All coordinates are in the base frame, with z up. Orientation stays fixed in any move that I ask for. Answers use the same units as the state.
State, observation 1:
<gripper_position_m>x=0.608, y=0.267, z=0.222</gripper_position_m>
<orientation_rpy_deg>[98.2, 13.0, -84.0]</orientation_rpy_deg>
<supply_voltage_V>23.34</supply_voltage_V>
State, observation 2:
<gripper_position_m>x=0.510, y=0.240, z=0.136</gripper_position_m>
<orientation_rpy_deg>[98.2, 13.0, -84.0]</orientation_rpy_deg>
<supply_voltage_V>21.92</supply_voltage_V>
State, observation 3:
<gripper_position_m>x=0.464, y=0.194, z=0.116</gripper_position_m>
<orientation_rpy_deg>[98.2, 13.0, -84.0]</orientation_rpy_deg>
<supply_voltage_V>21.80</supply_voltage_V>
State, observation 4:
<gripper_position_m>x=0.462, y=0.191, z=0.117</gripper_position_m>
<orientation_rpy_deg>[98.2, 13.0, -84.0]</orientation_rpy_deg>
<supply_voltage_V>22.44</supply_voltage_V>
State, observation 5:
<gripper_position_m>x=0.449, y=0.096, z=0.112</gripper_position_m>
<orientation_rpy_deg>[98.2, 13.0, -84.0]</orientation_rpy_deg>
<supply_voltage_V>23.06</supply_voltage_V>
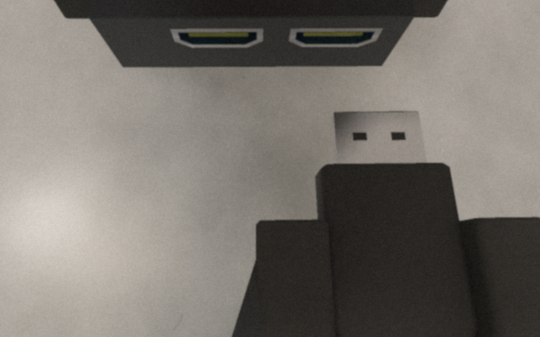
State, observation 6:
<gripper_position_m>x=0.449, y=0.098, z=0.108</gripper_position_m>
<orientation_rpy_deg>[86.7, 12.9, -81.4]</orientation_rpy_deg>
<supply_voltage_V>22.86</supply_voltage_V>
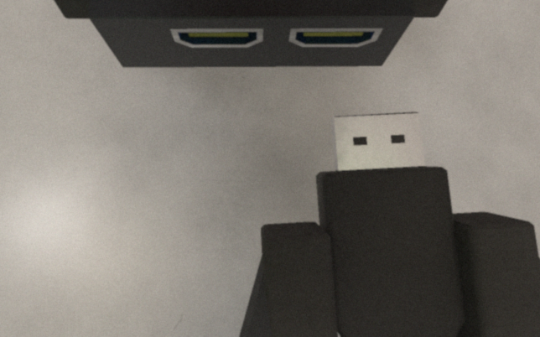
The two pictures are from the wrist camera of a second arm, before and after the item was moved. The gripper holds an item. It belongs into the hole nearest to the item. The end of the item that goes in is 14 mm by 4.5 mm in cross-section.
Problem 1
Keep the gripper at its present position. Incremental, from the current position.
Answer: x=0.000, y=0.000, z=0.000
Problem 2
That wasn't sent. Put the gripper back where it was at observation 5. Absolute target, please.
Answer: x=0.449, y=0.096, z=0.112
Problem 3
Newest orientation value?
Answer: [86.7, 12.9, -81.4]
